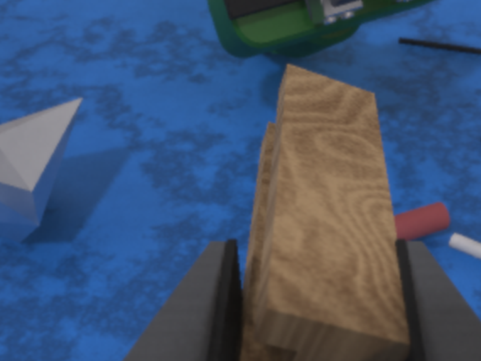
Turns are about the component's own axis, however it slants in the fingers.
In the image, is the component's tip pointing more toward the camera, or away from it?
away

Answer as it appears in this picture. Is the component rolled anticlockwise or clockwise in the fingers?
clockwise

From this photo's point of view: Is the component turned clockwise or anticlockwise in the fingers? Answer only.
clockwise

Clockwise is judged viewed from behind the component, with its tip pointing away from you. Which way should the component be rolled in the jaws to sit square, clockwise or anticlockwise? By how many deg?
19° anticlockwise

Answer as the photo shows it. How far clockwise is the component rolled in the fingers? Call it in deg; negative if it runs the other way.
19
